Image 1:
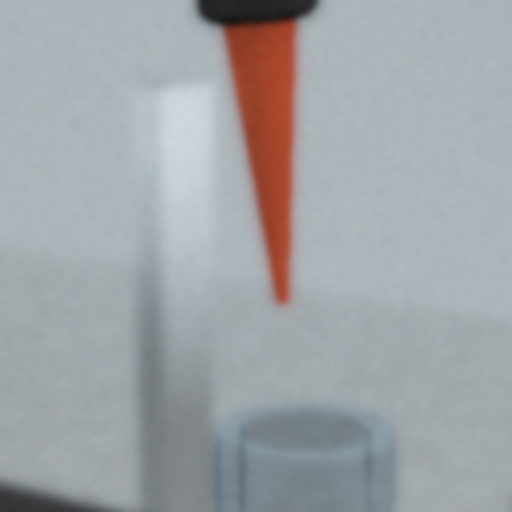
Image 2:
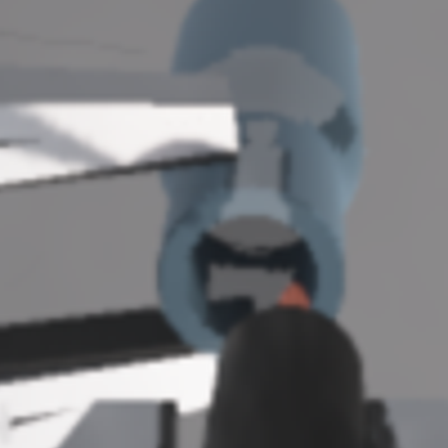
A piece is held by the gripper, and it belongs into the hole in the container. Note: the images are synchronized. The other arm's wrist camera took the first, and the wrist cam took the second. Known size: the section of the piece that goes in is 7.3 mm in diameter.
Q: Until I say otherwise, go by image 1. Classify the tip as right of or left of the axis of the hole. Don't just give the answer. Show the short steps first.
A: Tip at (282, 303), hole at (305, 430)
Gap along the axis ≈ 11.5 mm
Pushed straight in, it lands at (282, 416)
Its miss has a component of 22.7 px left
Scale that way ≈ 10.21 px/mm
Offset = 22.7 / 10.21 = 2.2 mm
Answer: Left
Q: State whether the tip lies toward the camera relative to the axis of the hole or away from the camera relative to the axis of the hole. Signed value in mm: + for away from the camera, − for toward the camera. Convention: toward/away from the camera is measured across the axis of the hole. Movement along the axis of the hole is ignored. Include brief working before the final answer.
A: Image 1: tip at (282, 303), hole at (305, 430)
Image 2: tip at (294, 292), hole at (250, 279)
Let g be the gap along the axis, d the offset away from image 1's camera, and s the offset to the right in image 1
s ≈ -2.2 mm
In image 1 it looks 12.3 mm out along the axis: 0.95 g + 0.32 d = 12.3
In image 2 it looks 3.9 mm across the axis (right is positive): 0.99 d + 0.15 s = 3.9
Solving: g = 11.5 mm, d = 4.3 mm
Answer: 4.3
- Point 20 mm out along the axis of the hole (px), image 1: (306, 227)
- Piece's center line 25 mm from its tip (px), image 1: (261, 46)
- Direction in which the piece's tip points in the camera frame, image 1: [0.09, 0.96, 0.26]
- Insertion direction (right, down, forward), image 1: [0.00, 0.96, 0.26]
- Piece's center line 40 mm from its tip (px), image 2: (286, 418)
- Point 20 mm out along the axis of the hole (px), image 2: (245, 351)
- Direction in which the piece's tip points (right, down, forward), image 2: [0.02, -0.16, 0.99]
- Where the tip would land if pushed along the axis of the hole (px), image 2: (295, 253)
